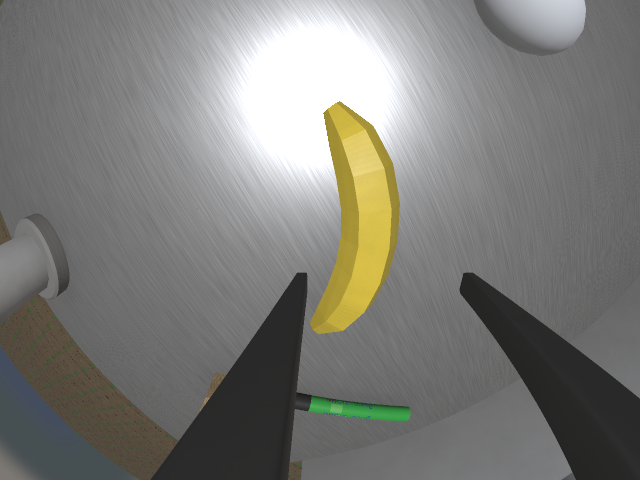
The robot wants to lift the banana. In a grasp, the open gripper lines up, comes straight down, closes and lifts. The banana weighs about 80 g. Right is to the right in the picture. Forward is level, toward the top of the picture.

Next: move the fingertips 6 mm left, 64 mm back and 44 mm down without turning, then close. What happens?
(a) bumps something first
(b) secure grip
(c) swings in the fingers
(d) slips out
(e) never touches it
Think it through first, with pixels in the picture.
Open fingertips: (303, 331) and (407, 330)
Their height above the table: 10 mm
Way in: clear.
The fingers overlap it by 7 mm from their tips.
They meet a corner or a slope.
That's too steep for friction to hold.
Answer: d

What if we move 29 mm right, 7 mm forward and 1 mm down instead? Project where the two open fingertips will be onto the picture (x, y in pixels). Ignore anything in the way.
(373, 268) and (508, 266)

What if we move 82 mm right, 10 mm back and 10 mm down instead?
(461, 286) and (550, 280)

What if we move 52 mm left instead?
(199, 278) and (357, 283)

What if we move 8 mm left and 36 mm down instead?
(296, 252) and (423, 253)
